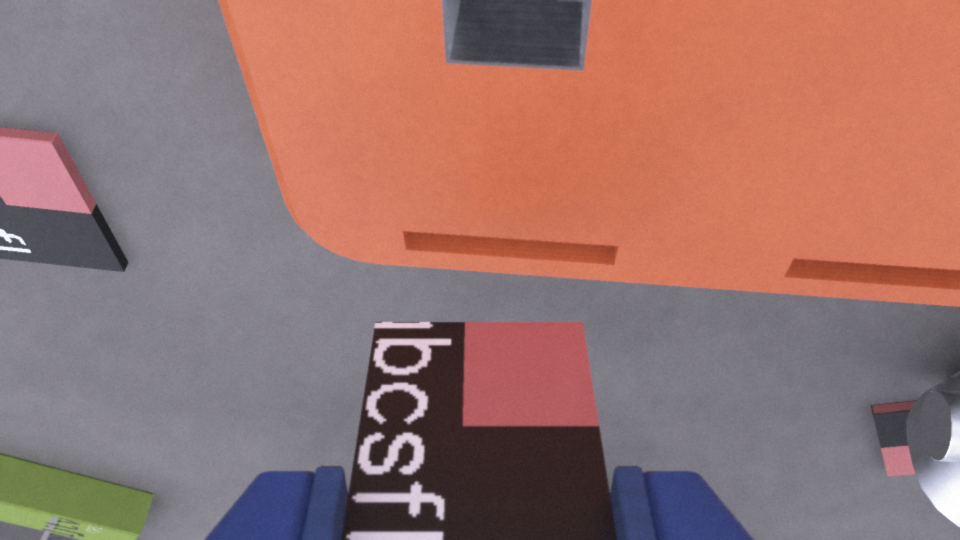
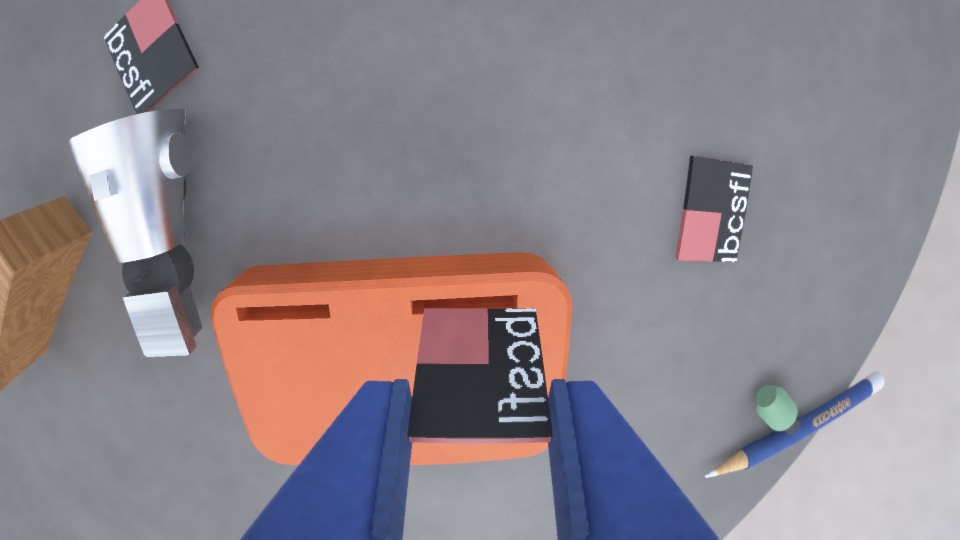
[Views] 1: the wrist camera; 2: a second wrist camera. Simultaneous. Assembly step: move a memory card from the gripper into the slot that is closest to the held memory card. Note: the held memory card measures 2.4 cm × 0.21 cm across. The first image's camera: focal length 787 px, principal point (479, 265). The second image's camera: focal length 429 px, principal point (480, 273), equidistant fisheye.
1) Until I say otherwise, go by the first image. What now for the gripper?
Swing the memory card's rear end 5° left and 17° away from the camera, pivoting on its leading end. Move the memory card 2.6 mm right and 2.9 mm toward the camera. Then push it straight in.
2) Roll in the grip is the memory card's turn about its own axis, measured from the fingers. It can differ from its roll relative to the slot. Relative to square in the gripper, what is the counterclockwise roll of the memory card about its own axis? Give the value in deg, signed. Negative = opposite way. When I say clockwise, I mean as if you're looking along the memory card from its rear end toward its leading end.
0
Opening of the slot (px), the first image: (509, 248)
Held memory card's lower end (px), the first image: (479, 327)
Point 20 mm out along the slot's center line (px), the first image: (494, 397)
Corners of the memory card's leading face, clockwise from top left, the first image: (375, 320), (582, 320), (581, 334), (376, 334)
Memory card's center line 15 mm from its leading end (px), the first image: (479, 426)
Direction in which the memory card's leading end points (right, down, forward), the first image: [0.00, -0.61, 0.79]
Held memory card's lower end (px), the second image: (480, 311)
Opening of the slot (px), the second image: (464, 304)
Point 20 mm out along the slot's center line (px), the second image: (471, 347)
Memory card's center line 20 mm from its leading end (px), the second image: (480, 384)
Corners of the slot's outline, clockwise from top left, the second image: (410, 300), (517, 294), (517, 308), (411, 314)
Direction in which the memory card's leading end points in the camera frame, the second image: [0.00, -0.61, 0.79]
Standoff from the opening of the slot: 9.8 mm
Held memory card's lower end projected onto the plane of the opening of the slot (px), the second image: (475, 293)
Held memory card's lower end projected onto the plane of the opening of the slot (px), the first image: (487, 260)
